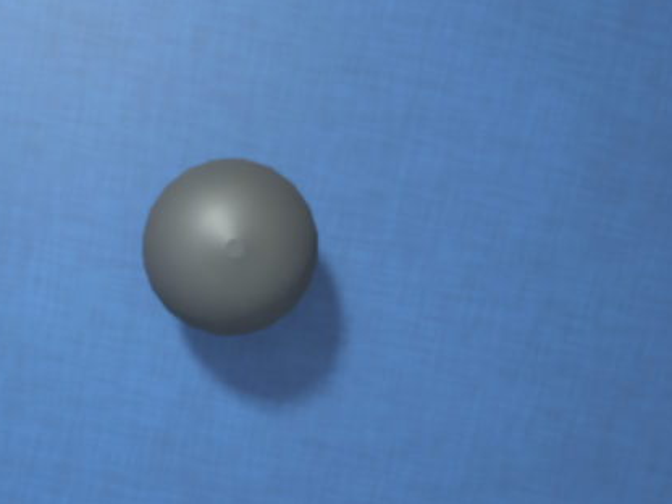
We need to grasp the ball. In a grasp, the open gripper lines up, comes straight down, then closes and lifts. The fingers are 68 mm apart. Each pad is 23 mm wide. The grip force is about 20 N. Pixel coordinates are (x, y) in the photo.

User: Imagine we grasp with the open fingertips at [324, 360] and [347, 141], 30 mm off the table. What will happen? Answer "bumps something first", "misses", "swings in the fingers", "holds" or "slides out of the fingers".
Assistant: slides out of the fingers
